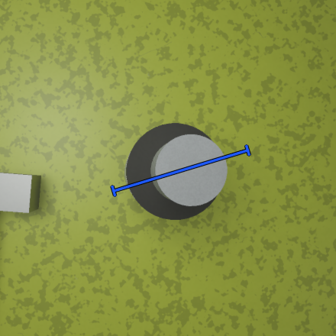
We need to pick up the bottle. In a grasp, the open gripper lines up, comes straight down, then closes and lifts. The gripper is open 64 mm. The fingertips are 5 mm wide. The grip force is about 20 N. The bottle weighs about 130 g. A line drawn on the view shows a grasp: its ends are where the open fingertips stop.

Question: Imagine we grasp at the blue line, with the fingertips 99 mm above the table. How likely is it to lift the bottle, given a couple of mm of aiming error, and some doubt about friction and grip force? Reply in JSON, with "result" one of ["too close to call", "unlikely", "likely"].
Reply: {"result": "likely"}
